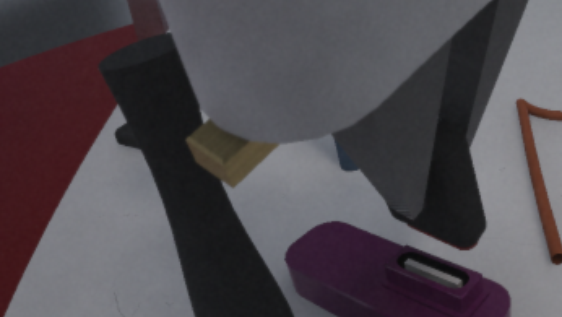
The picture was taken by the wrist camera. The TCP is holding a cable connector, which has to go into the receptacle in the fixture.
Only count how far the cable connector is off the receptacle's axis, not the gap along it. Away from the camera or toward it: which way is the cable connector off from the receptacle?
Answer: away

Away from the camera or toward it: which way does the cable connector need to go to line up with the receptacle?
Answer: toward

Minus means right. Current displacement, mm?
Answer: -4.5 mm

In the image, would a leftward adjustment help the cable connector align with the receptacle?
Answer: Yes

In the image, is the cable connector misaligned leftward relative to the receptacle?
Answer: No

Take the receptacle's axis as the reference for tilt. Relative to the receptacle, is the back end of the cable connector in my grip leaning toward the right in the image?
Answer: No

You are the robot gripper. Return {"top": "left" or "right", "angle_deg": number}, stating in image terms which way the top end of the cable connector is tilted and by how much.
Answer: {"top": "left", "angle_deg": 8}

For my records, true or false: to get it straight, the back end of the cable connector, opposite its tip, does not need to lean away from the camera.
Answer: False

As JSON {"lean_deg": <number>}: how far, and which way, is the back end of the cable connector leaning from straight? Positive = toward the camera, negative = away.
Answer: {"lean_deg": 16}
